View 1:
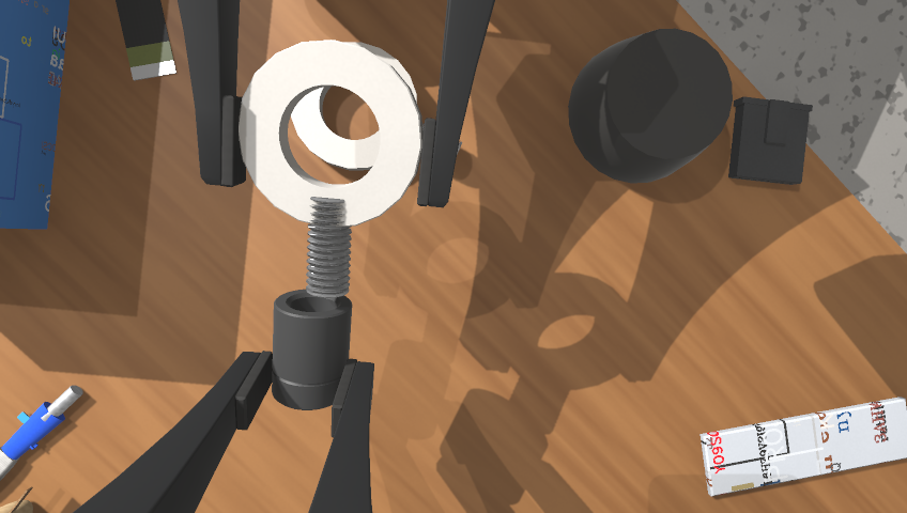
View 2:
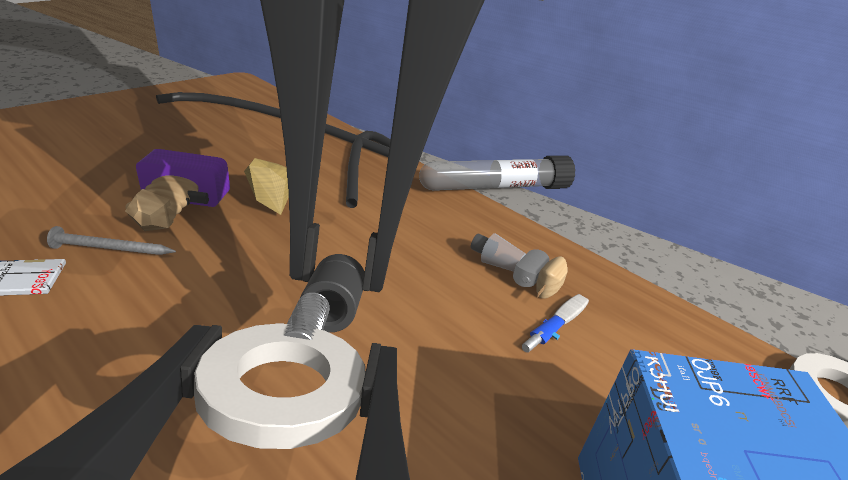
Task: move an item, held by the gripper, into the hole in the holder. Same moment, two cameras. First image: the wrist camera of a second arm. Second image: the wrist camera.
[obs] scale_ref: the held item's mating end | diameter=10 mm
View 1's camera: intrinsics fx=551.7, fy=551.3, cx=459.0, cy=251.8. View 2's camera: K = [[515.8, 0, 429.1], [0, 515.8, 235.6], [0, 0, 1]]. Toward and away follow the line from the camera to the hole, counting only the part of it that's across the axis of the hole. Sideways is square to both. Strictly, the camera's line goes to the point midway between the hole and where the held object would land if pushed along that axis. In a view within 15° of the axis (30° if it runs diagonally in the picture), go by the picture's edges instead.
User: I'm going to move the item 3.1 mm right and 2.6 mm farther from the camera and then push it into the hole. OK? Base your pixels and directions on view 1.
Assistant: No. That move goes the wrong way. Shift the item 3.1 mm left and 2.6 mm farther from the camera. Then push it straight in.
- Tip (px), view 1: (327, 291)
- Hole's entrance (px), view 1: (313, 301)
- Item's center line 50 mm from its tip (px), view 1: (335, 64)
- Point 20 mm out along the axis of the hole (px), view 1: (317, 219)
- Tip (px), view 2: (313, 306)
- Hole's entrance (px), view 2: (327, 307)
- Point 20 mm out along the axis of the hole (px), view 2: (312, 341)
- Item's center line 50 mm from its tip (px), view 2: (265, 421)
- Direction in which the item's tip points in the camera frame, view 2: [-0.01, -0.36, 0.93]
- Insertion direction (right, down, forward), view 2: [0.01, -0.33, 0.94]
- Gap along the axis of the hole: 3.7 mm
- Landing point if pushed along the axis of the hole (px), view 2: (316, 300)
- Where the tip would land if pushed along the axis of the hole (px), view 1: (327, 306)
